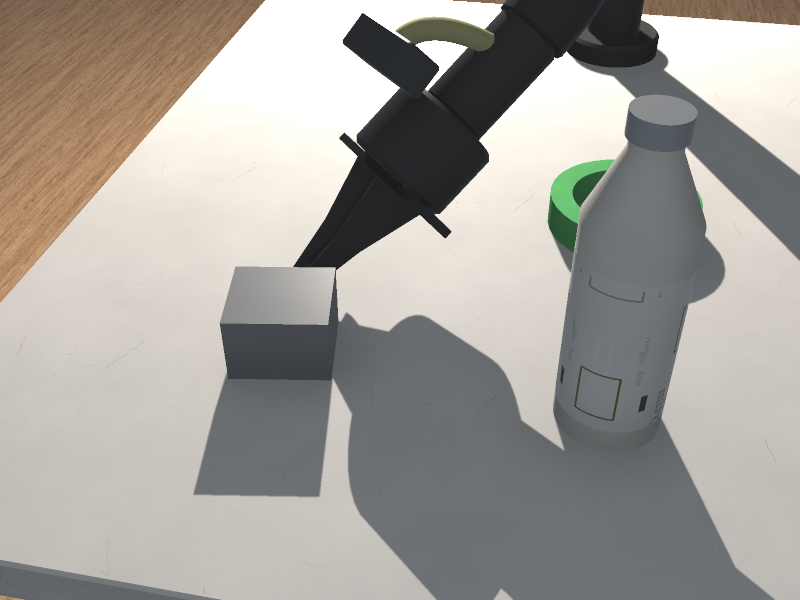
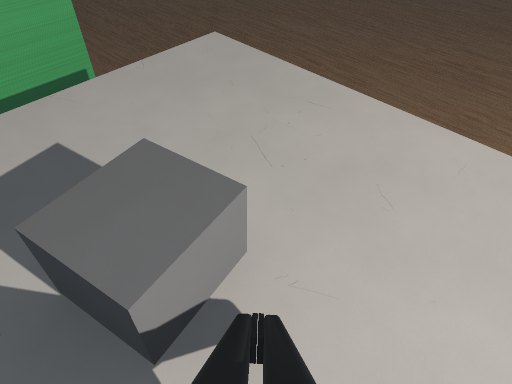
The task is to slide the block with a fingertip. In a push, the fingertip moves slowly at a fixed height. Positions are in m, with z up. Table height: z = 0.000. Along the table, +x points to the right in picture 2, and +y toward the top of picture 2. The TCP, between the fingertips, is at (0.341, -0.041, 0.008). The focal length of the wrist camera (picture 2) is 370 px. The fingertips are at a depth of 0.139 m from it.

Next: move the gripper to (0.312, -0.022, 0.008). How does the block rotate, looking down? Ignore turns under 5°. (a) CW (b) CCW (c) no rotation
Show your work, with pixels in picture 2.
The push goes from (257, 325) to (187, 280).
In picture 2, it goes mostly left.
The center of mass is at (148, 241). Projected to the push's height, it's at (154, 260).
The push's line passes through the center of mass.
Pushing left, through the center of mass, slides it with almost no turn.
Answer: c

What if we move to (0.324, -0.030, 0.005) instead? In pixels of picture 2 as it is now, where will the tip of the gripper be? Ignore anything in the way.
(215, 300)
